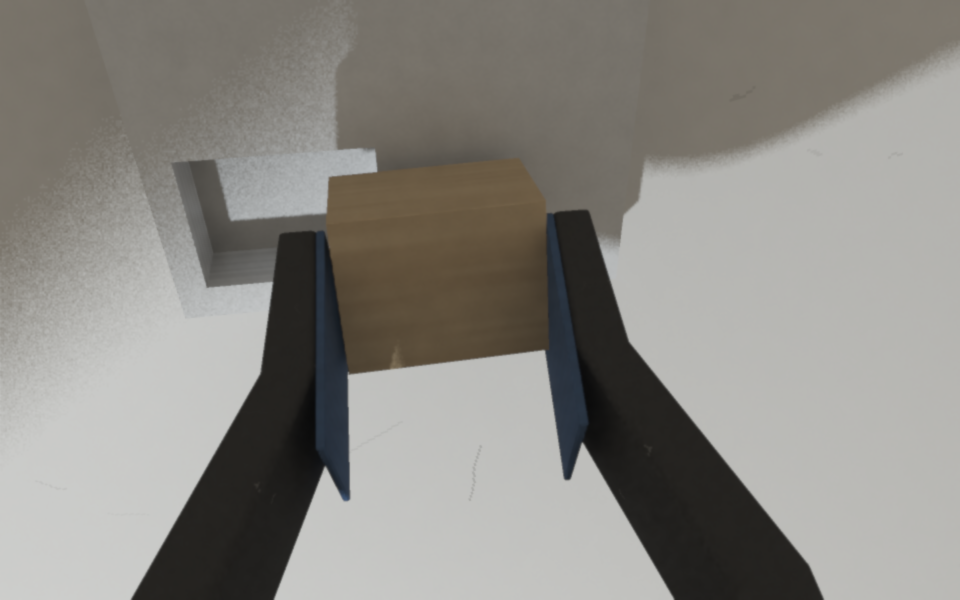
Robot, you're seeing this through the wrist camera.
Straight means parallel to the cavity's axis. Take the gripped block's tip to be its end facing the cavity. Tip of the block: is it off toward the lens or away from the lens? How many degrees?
Away from the lens, 14°

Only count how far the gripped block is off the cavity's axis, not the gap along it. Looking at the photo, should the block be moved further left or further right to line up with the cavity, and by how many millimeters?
Further left, 24.0 mm

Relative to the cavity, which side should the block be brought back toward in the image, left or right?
Left

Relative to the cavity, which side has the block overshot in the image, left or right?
Right
